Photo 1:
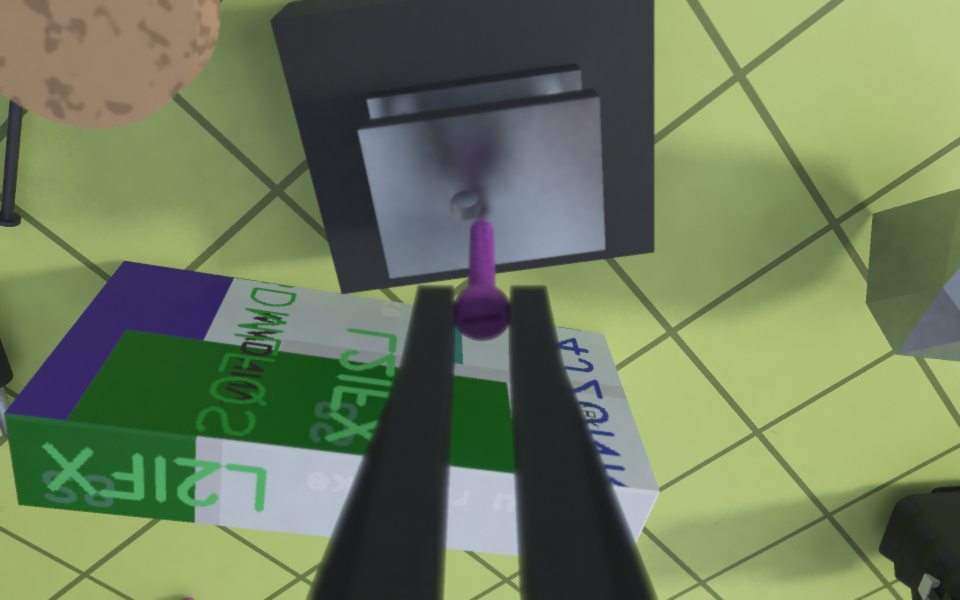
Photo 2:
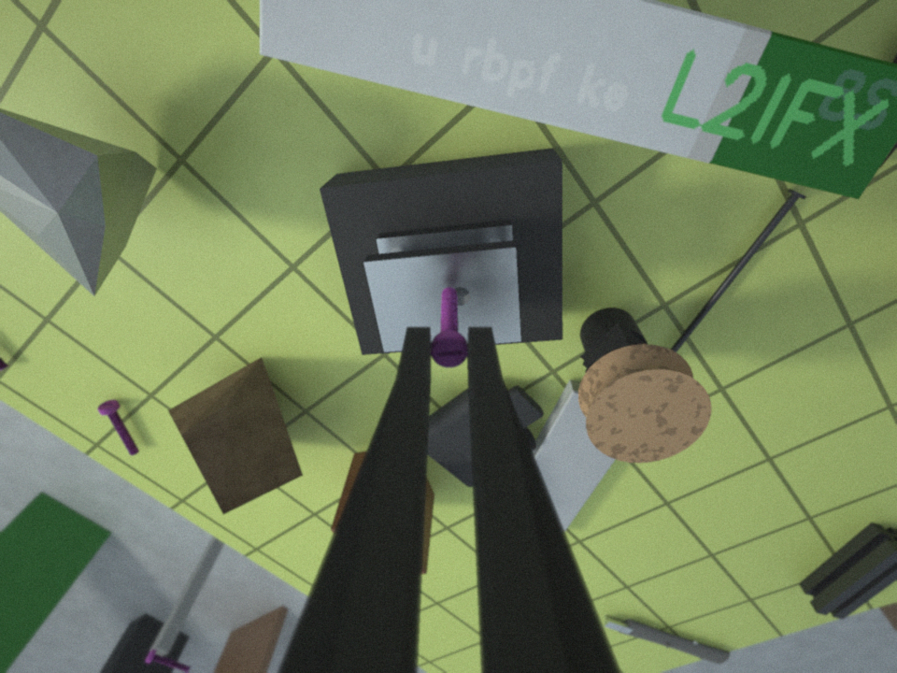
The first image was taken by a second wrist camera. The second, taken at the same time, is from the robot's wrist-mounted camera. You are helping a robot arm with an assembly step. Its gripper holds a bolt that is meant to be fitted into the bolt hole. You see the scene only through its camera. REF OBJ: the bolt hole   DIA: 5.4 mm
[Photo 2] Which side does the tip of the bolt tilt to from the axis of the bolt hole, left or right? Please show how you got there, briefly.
Tip at (449, 293)
20 mm back along its center line: (449, 334)
If it were straight, that would be at (444, 334)
The difference has a component of 4.9 px right
At about 4.64 px/mm, that's 4.9 / 4.64 = 1.1 mm
Its rear end leans asin(1.1 / 20) = 3° that way, so its tip points left
Answer: Left
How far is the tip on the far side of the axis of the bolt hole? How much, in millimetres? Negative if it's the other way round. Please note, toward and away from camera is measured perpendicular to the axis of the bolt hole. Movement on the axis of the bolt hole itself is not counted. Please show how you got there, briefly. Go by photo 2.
Photo 2: tip at (449, 293), bolt hole at (459, 296)
Photo 1: tip at (481, 229), bolt hole at (465, 205)
Let g be the gap along the axis, d the offset away from photo 2's camera, and s the offset to the right in photo 2
s ≈ -2.7 mm
In photo 2 it looks -0.5 mm out along the axis: 0.44 g + 0.9 d + 0.02 s = -0.5
In photo 1 it looks 4.2 mm out along the axis: 0.4 g - 0.91 d - 0.14 s = 4.2
Solving: g = 4.0 mm, d = -2.4 mm
Answer: -2.4
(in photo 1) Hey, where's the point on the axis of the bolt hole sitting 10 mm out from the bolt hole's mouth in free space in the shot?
(467, 231)
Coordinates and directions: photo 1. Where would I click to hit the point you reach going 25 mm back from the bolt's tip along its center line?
(481, 308)
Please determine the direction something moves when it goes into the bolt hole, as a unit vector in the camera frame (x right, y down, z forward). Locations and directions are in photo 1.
[-0.05, -0.52, 0.85]
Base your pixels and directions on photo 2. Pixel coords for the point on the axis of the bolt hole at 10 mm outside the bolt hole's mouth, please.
(458, 314)
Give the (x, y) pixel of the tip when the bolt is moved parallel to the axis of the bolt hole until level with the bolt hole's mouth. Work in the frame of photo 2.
(450, 287)
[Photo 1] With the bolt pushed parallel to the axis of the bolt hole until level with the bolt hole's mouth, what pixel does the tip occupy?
(480, 219)
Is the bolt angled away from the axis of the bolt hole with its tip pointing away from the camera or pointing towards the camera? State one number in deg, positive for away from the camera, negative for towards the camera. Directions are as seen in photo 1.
0
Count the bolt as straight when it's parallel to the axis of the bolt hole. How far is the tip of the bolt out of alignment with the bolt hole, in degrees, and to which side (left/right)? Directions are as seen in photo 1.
3 degrees, right
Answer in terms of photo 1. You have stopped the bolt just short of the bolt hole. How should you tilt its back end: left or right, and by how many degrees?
Right, 3°
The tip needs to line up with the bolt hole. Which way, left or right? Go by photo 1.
Left
